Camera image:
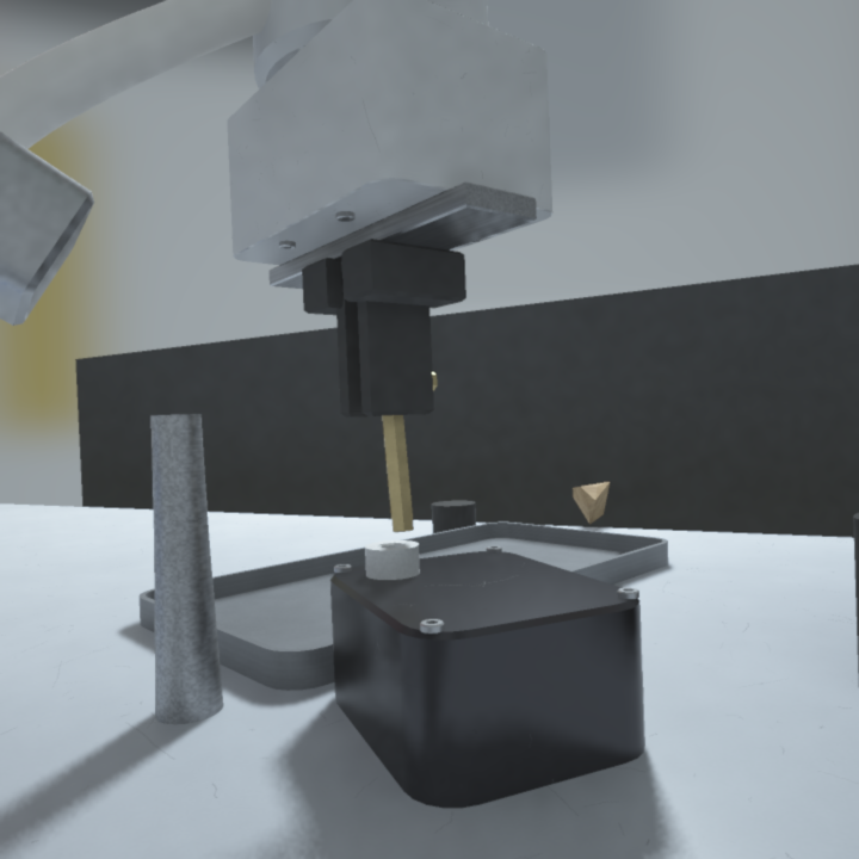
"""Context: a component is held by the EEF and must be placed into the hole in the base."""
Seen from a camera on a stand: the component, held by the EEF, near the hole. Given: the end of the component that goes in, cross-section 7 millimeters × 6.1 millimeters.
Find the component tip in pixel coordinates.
x=403, y=531
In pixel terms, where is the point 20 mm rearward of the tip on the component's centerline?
x=397, y=464
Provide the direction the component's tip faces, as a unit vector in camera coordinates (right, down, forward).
[0.10, 0.99, -0.11]
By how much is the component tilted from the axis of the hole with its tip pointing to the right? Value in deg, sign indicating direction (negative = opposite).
3
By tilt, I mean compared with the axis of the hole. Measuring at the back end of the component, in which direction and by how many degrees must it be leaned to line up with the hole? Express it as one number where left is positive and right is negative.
-3°
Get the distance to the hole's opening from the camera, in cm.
21.0 cm
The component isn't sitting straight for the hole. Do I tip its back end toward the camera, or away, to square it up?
Toward
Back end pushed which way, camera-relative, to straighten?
Toward the camera.
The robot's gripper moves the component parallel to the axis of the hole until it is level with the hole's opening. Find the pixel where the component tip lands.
x=403, y=543
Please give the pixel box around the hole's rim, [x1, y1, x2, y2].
[379, 543, 404, 547]
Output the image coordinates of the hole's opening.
x=391, y=545
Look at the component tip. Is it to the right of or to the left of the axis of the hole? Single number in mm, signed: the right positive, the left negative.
3.6
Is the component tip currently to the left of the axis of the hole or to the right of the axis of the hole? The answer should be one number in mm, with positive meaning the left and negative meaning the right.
-3.6
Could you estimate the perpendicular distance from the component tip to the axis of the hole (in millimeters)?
3.9
